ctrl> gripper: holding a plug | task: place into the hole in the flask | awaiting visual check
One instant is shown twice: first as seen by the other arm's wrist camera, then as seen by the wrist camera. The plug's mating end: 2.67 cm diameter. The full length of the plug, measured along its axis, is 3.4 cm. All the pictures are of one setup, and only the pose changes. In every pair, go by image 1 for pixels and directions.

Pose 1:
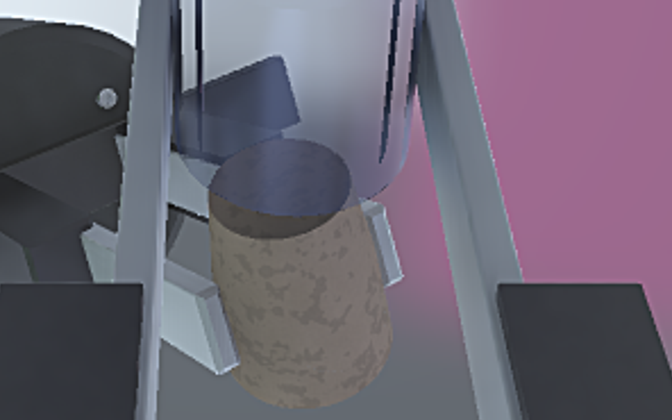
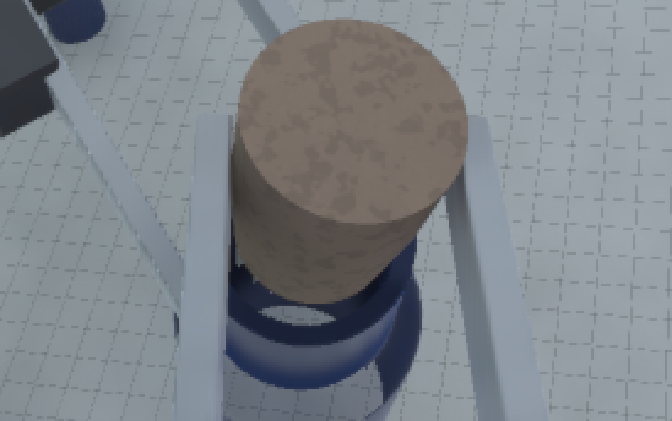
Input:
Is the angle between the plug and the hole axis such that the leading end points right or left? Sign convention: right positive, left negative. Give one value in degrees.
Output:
-10
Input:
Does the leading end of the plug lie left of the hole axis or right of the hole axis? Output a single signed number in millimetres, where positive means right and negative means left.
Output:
-1.7
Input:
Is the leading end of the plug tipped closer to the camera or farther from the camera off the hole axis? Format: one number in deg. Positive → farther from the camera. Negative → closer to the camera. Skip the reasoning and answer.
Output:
2
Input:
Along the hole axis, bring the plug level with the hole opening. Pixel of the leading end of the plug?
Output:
(280, 118)

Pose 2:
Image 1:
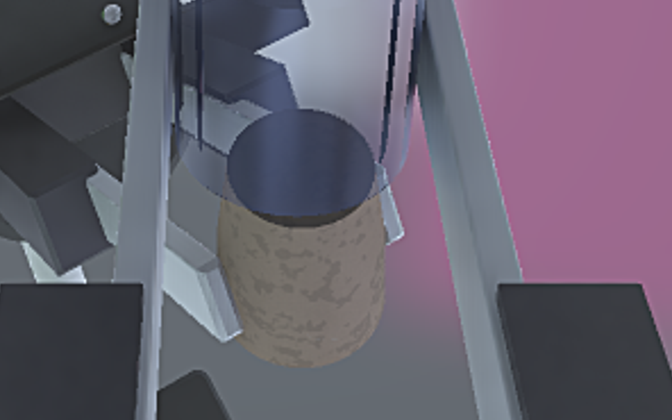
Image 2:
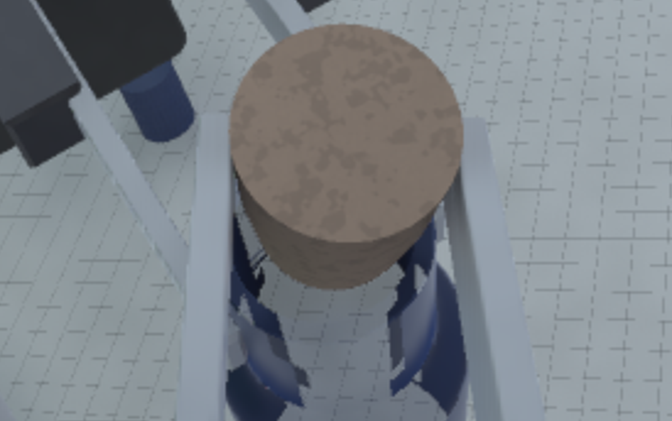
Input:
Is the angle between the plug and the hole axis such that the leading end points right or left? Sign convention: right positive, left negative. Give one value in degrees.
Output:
-1
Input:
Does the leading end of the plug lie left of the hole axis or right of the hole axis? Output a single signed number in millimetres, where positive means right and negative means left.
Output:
1.5
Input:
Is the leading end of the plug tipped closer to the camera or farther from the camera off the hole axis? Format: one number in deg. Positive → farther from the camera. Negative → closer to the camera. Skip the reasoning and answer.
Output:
-9
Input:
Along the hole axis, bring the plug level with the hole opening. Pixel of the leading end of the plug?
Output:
(302, 125)

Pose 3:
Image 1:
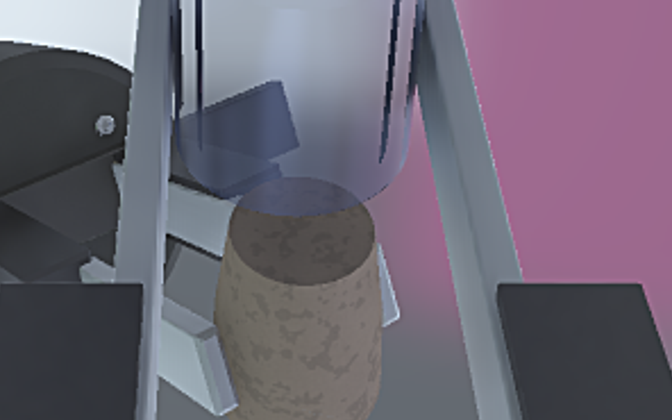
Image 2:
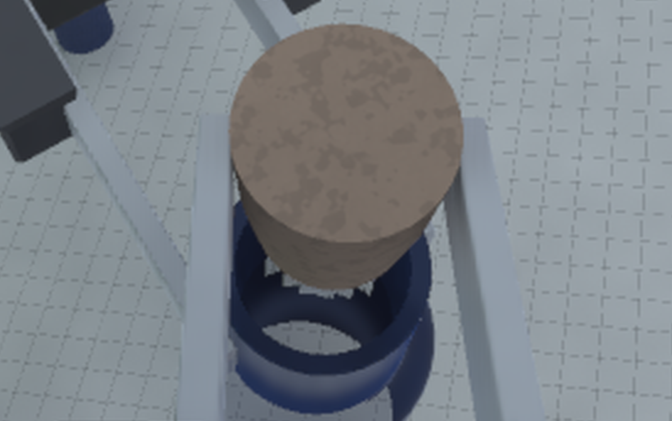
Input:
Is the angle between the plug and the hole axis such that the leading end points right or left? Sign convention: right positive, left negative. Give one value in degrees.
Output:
0
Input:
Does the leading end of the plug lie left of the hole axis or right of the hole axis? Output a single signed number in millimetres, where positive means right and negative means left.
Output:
2.0
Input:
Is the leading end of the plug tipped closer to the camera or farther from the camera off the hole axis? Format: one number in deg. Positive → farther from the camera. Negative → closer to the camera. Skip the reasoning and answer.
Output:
0
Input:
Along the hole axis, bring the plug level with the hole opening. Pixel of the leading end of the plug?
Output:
(305, 141)
